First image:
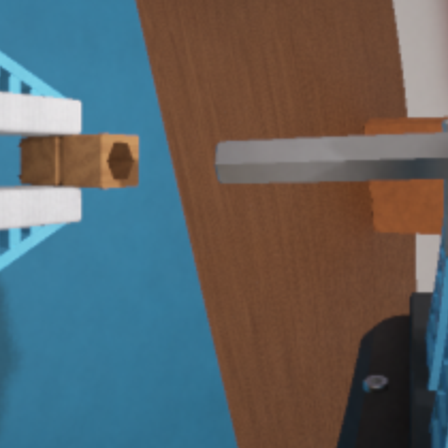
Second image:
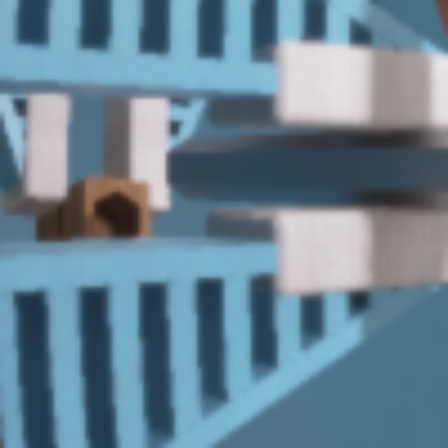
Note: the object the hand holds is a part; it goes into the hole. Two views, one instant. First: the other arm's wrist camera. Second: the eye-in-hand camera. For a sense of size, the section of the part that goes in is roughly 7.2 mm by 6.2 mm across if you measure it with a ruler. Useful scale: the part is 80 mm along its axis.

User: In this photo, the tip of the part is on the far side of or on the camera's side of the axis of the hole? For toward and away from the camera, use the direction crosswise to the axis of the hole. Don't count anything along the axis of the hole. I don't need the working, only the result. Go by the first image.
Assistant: camera's side
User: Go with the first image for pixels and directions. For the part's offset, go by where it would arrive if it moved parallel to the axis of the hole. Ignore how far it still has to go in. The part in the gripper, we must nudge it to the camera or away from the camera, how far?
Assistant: Away from the camera, 3 mm.
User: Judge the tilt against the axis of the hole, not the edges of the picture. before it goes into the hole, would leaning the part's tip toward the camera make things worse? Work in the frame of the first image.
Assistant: yes
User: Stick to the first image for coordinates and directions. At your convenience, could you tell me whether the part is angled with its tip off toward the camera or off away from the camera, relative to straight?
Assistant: Toward
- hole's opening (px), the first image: x=120, y=161
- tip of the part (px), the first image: x=220, y=162
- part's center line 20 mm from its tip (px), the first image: x=351, y=158
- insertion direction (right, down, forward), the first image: [-0.84, -0.02, 0.54]
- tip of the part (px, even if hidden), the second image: x=186, y=168
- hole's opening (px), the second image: x=117, y=218
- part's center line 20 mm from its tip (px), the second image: x=274, y=168
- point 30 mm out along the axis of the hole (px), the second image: x=217, y=181
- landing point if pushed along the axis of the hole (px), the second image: x=117, y=197
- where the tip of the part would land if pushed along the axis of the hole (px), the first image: x=110, y=161
